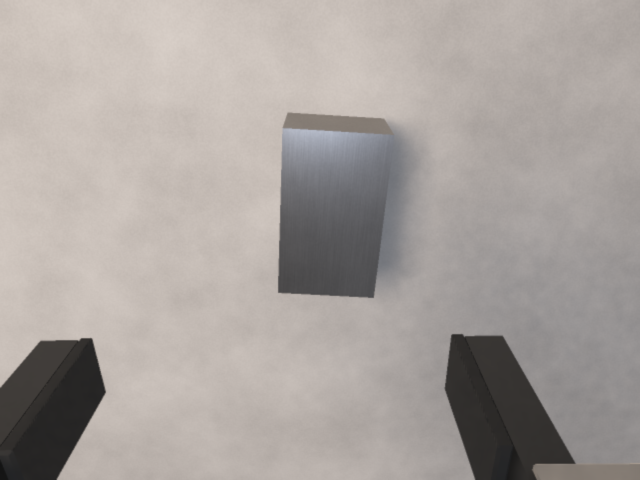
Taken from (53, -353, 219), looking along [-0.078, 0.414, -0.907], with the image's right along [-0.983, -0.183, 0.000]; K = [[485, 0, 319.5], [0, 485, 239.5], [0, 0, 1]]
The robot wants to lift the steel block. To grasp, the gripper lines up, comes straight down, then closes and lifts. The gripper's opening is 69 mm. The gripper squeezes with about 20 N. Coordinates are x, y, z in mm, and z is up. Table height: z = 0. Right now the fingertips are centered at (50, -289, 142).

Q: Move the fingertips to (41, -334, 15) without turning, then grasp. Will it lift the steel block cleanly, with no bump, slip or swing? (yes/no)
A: no

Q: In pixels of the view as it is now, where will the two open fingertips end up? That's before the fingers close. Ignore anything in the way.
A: (253, 73) and (425, 71)

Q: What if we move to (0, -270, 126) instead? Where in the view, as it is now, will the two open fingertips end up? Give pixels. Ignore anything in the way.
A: (328, 409) and (599, 406)

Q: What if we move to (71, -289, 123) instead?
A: (43, 296) and (340, 292)

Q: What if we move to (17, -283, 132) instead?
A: (264, 378) and (566, 374)
